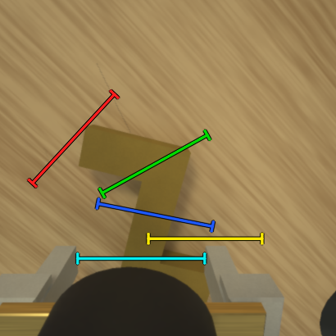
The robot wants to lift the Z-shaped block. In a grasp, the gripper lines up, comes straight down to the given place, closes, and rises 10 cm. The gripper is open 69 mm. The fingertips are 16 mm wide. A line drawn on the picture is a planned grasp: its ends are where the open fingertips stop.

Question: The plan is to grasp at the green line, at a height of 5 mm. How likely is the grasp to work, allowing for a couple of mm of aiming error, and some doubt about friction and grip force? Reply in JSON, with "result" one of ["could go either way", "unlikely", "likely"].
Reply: {"result": "likely"}
